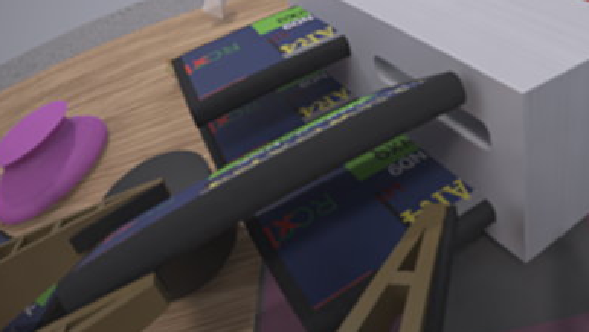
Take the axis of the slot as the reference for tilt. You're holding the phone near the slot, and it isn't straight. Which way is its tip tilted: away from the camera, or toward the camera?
toward

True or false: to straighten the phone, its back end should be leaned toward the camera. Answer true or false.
true

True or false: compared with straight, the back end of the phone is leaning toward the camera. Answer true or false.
false

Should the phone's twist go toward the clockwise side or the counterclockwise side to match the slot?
clockwise

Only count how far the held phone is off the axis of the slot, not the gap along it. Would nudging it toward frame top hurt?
Yes

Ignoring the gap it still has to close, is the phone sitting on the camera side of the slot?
Yes

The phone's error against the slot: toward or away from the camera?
Toward

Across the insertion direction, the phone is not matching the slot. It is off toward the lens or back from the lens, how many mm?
Toward the lens, 2.4 mm.

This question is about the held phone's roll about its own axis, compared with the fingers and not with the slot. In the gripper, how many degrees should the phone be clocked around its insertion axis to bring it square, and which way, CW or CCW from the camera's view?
13° CW
